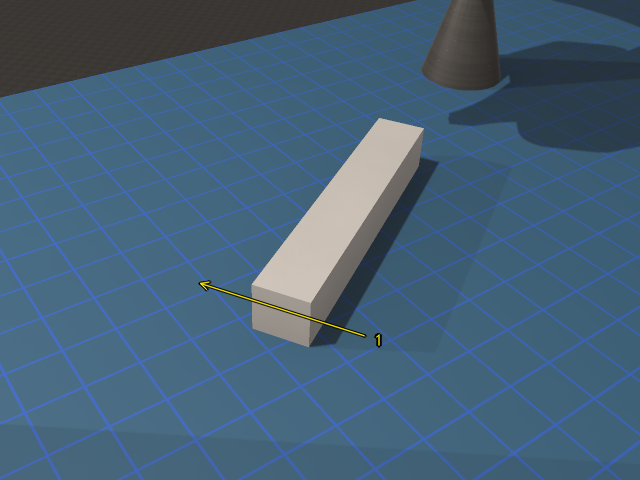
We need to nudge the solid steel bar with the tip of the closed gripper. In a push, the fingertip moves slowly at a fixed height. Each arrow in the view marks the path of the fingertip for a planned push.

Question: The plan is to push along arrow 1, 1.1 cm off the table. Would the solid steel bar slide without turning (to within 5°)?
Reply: No
